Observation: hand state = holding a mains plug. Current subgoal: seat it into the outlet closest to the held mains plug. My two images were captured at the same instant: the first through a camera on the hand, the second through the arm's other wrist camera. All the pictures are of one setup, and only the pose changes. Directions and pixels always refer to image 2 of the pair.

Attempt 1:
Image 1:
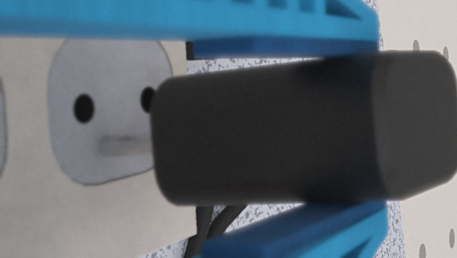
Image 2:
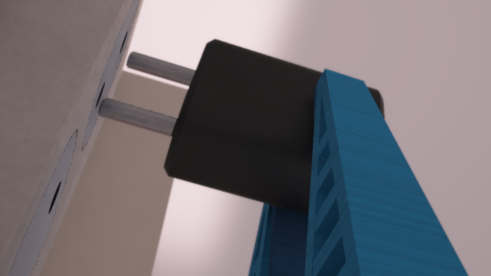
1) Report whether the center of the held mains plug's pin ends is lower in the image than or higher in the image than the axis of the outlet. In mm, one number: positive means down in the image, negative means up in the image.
2.9
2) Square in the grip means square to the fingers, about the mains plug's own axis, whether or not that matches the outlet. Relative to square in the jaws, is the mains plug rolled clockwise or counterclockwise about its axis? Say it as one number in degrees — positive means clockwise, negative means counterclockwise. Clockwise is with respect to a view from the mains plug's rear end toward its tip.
0
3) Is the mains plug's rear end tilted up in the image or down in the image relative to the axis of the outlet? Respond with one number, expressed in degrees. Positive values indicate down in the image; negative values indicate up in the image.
0
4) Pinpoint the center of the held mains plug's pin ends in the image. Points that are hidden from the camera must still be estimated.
(115, 81)
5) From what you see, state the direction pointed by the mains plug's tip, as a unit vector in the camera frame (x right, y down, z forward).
[-0.94, -0.31, -0.14]

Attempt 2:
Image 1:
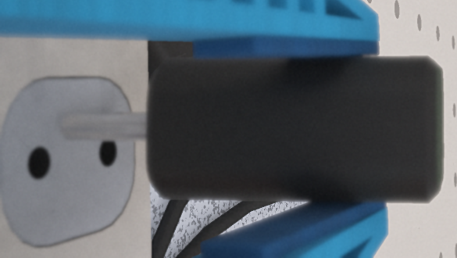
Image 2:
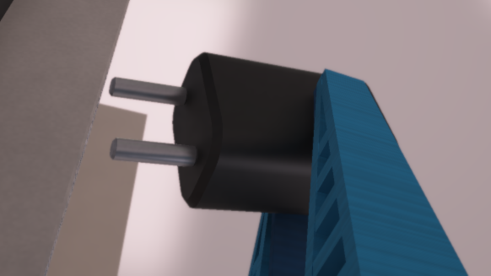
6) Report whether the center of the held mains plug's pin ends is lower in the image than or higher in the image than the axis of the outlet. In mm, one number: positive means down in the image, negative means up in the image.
-4.7
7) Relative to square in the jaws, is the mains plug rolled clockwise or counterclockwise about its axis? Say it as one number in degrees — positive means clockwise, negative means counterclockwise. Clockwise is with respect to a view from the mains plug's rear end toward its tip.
1
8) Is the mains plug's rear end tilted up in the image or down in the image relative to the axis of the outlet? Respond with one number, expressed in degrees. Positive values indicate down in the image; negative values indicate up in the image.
-6
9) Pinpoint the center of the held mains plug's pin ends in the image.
(111, 115)
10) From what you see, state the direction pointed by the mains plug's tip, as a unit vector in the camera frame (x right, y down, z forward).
[-0.86, -0.19, -0.47]

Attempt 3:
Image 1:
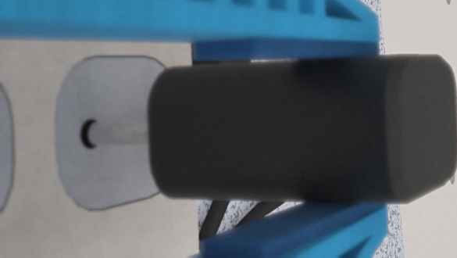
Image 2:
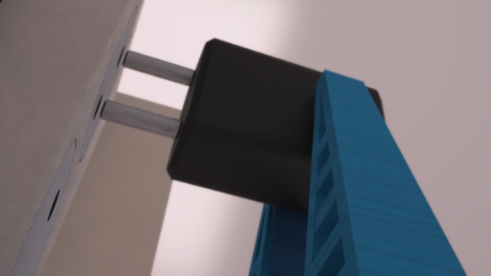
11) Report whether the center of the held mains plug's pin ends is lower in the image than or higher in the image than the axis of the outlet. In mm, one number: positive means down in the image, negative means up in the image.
0.0
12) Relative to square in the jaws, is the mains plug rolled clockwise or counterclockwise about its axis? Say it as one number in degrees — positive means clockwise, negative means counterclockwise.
0
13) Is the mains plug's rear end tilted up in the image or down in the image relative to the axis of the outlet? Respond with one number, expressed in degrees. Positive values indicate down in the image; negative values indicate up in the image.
0
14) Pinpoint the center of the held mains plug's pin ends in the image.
(114, 81)
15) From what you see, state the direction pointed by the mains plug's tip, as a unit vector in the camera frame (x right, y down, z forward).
[-0.92, -0.31, -0.23]
